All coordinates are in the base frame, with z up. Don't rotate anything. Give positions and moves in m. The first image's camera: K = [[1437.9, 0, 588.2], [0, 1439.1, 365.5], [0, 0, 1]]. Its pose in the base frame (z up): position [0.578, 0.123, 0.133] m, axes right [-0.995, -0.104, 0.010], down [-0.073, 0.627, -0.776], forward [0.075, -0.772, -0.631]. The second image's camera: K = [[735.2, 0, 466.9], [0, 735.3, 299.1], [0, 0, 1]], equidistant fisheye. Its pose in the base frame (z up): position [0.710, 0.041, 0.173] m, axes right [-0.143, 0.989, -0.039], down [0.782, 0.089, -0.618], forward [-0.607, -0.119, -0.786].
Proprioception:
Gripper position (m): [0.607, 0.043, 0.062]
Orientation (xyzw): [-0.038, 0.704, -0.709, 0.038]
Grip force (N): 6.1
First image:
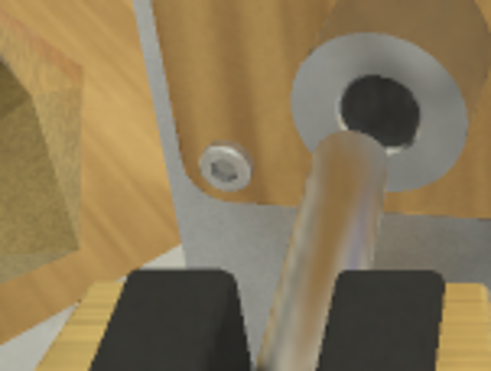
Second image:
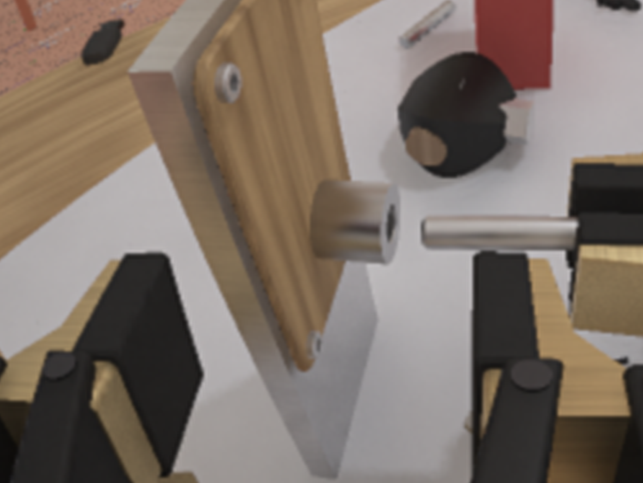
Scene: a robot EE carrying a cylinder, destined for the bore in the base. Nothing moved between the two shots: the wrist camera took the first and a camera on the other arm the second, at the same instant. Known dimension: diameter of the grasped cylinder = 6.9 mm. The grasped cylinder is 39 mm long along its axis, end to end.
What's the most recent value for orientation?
[-0.038, 0.704, -0.709, 0.038]
